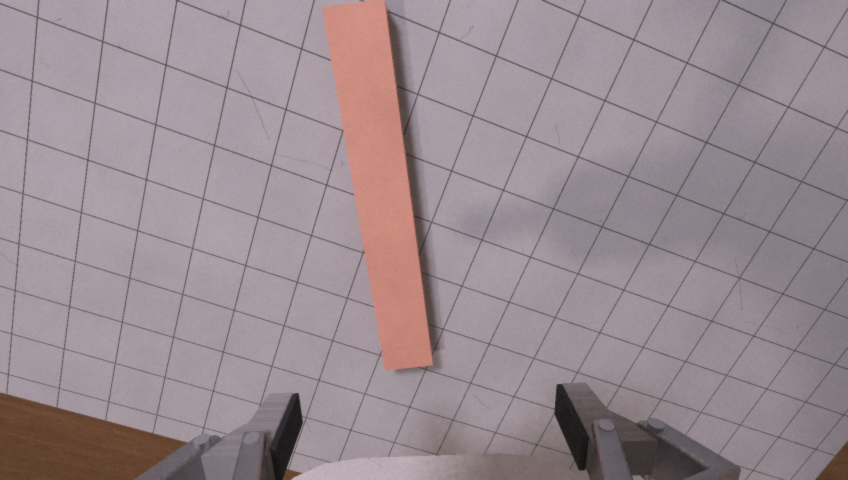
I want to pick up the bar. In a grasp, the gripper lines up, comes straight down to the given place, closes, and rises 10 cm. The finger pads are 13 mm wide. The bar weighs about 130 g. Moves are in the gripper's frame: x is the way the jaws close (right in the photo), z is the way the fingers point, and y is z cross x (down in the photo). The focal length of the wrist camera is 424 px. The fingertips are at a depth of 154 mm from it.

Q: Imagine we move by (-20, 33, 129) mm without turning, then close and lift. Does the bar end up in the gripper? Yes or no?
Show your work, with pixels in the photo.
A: Open fingertips: (327, 318) and (463, 313)
Their height above the table: 23 mm
Way in: clear.
Between the pads: nothing. They close 5 mm short of it.
Answer: No

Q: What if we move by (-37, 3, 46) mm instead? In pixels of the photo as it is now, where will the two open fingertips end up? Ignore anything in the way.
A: (248, 348) and (445, 341)

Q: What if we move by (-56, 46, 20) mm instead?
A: (199, 467) and (408, 460)

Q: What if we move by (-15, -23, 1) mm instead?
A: (250, 351) and (514, 342)

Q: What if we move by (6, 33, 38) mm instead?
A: (343, 410) and (538, 403)

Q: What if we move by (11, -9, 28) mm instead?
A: (341, 341) and (561, 334)

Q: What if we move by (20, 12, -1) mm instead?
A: (358, 433) and (607, 425)
